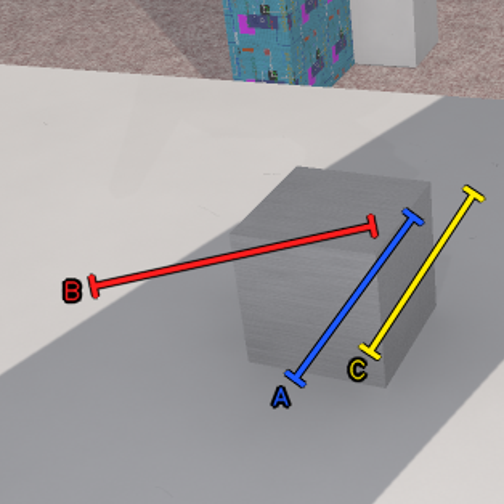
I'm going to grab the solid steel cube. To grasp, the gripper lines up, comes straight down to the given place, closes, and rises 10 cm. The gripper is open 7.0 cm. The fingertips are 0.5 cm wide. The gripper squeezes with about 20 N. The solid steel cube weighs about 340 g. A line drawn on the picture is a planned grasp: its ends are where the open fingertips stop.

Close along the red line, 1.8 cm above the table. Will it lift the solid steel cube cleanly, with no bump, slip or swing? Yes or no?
No
